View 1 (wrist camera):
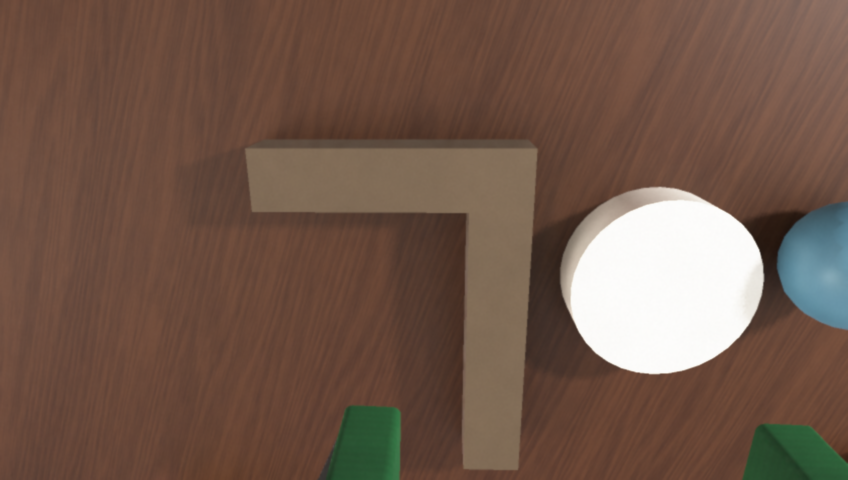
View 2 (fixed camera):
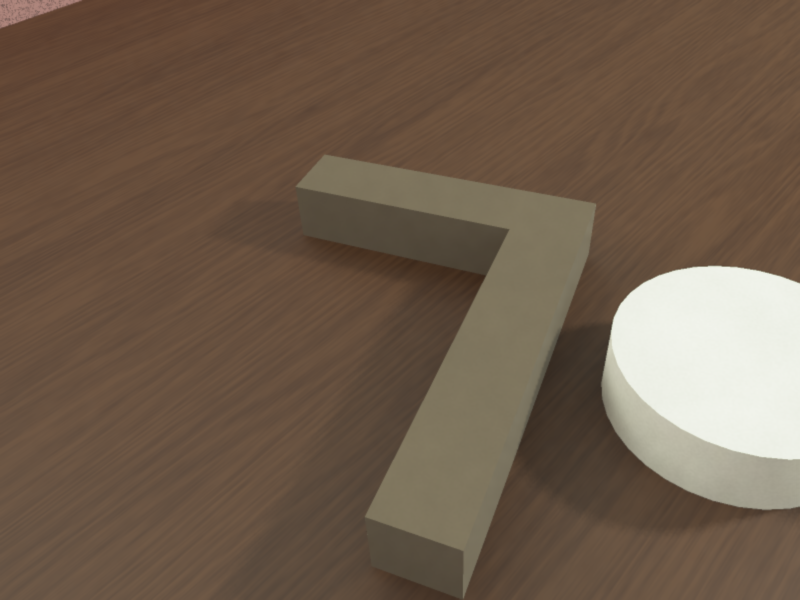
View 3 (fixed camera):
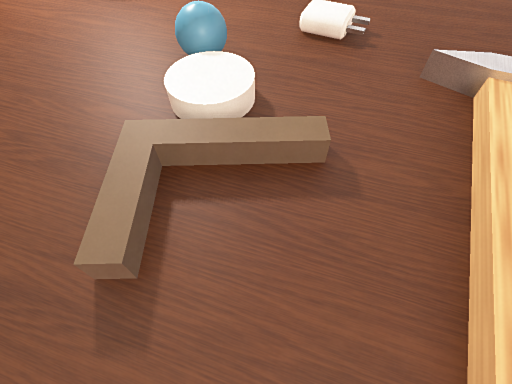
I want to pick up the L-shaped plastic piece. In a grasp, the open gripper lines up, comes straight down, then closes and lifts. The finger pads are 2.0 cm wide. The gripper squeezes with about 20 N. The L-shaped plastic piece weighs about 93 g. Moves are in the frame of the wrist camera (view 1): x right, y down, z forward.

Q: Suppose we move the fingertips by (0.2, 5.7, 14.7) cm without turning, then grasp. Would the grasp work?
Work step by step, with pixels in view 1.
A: Open fingertips: (418, 455) and (555, 462)
Their height above the table: 0.8 cm
Way in: clear.
The fingers overlap it by 1.3 cm from their tips.
Width at the pads: 2.2 cm
Once gripped, the pads press on it head-on.
Weight: about 93 g
Center of mass: (448, 264), 8.9 cm horizontally from the middle of where it's gripped
The pads can hold that.
Answer: Yes

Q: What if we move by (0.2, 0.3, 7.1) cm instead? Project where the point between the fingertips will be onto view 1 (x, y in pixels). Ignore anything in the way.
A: (516, 381)

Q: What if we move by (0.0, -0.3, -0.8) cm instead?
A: (582, 471)
